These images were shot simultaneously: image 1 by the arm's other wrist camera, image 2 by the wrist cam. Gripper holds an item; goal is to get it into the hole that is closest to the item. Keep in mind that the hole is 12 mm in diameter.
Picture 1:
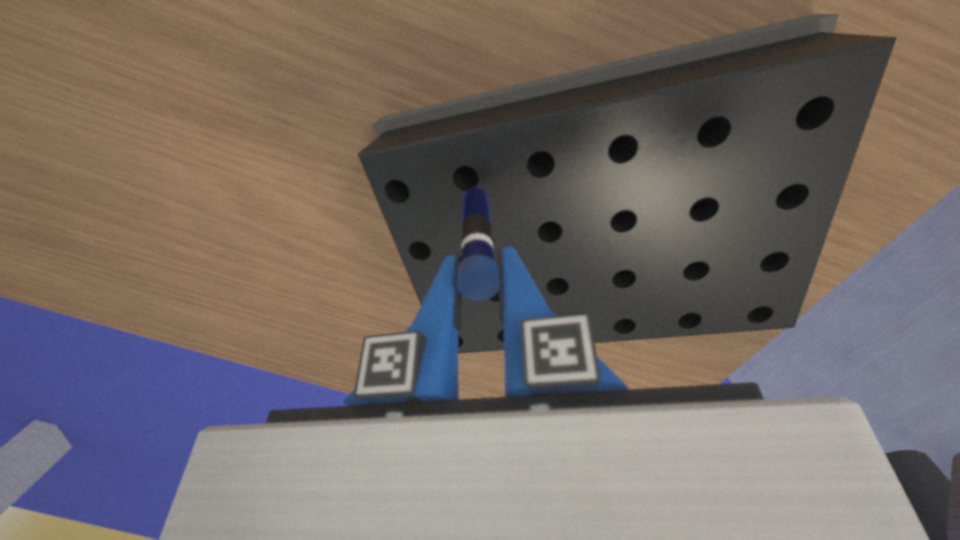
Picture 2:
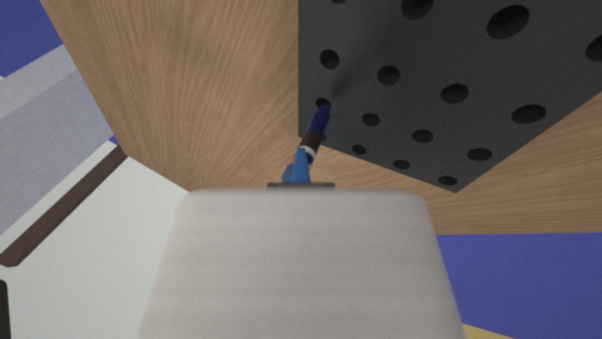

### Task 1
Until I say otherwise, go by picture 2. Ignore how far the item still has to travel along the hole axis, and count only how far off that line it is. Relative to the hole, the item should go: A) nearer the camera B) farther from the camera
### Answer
B
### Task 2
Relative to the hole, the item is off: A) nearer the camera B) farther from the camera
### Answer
A
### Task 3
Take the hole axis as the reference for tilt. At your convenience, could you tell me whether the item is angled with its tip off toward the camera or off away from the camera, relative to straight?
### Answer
Away
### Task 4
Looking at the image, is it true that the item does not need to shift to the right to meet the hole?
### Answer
Yes
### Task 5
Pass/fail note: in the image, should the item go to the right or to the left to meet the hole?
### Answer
To the left
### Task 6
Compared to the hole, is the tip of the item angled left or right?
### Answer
Left.
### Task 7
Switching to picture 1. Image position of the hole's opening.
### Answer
[465, 178]
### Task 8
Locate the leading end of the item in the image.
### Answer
[475, 189]
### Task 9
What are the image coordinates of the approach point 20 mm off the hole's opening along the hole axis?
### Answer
[458, 197]
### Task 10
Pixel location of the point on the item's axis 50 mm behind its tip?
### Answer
[477, 256]
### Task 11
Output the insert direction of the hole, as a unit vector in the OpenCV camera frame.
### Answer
[0.11, -0.58, 0.81]
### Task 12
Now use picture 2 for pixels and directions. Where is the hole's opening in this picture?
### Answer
[323, 104]
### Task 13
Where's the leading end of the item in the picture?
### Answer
[326, 106]
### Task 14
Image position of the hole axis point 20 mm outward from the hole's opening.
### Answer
[312, 124]
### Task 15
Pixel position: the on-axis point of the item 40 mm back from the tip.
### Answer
[308, 148]
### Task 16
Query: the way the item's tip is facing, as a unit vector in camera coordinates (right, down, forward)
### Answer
[0.32, -0.74, 0.58]
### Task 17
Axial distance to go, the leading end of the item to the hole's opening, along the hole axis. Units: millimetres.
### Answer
5 mm
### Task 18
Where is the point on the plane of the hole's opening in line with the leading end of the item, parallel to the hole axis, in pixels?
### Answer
[329, 101]
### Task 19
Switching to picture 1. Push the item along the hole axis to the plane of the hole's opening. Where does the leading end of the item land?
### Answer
[476, 185]
